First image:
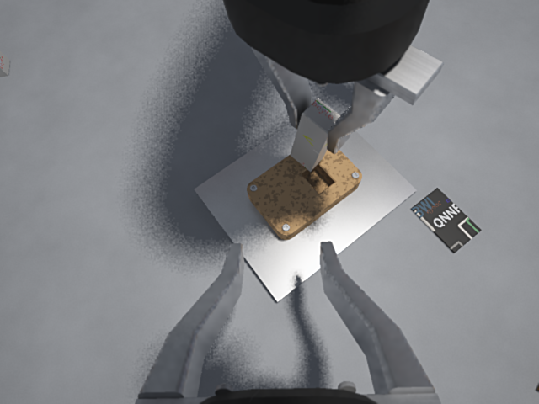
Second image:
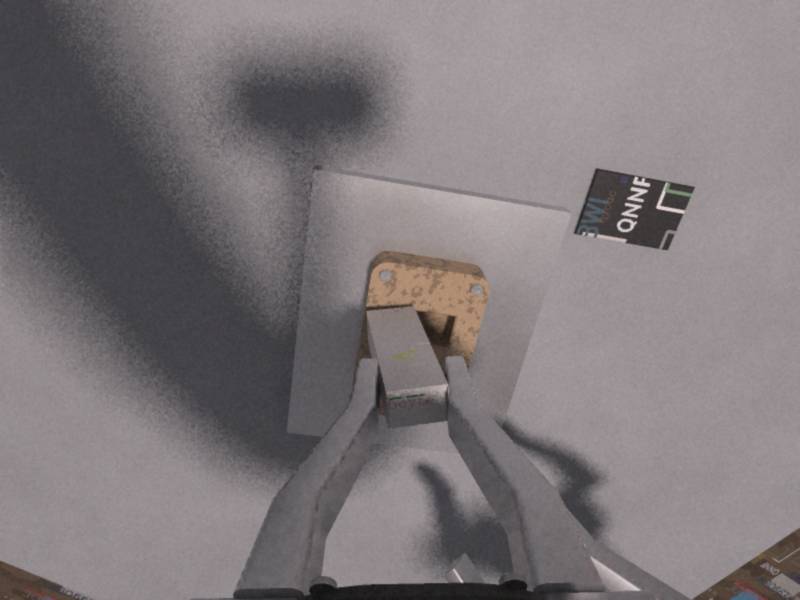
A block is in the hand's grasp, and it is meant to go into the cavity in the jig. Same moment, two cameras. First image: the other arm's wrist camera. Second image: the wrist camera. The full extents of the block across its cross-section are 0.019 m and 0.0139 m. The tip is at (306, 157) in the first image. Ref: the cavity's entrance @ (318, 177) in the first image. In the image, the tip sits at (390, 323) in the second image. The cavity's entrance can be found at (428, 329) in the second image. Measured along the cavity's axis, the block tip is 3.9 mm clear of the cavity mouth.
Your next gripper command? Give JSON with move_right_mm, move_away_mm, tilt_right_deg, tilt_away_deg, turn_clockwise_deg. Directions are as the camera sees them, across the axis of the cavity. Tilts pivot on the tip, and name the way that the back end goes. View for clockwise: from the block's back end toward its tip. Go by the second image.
{"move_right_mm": 15.3, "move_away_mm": 6.3, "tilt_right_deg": -8, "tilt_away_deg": 0, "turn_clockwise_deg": 12}
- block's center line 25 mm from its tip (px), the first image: (312, 141)
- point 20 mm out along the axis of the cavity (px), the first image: (320, 164)
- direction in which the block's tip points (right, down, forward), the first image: [-0.07, 0.27, 0.96]
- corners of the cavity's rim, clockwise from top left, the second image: (408, 310), (456, 317), (448, 348), (401, 341)
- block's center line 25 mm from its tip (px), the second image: (400, 355)
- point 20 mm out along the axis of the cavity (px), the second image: (432, 354)
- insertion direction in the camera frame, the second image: [-0.02, -0.43, 0.90]
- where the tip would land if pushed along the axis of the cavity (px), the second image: (390, 318)
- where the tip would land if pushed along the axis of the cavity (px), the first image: (305, 159)
